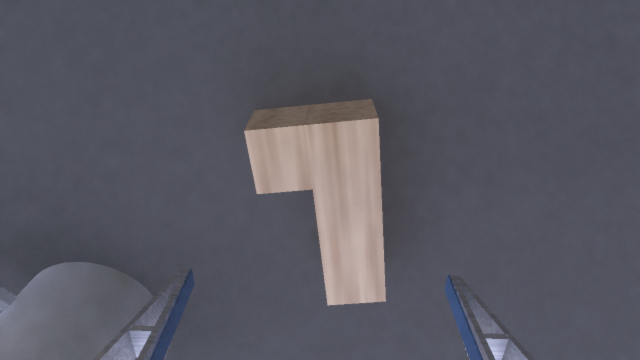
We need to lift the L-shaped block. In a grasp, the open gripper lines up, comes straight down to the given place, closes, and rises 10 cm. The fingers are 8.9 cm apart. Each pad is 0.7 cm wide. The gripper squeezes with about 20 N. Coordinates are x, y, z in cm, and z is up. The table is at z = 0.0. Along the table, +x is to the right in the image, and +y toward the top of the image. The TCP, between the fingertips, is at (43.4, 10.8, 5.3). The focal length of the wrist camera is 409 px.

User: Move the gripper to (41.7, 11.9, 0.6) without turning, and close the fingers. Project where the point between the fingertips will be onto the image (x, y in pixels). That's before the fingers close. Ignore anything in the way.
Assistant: (282, 187)

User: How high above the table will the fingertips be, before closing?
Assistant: 0.6 cm

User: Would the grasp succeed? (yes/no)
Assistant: yes

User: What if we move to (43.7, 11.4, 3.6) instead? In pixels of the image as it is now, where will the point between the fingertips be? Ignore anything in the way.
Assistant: (329, 235)

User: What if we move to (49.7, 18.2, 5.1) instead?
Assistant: (553, 63)
